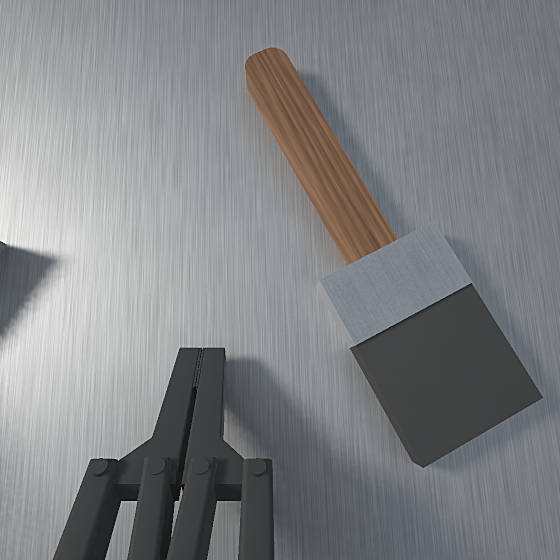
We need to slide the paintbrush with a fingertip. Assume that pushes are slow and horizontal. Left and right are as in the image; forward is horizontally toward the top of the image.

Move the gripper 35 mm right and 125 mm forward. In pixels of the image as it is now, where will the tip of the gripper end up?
(297, 51)

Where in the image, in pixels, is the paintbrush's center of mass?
(380, 265)

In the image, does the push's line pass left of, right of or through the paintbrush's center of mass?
Left of it

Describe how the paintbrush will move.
It slides, and turns clockwise by about 15° (seen from above).
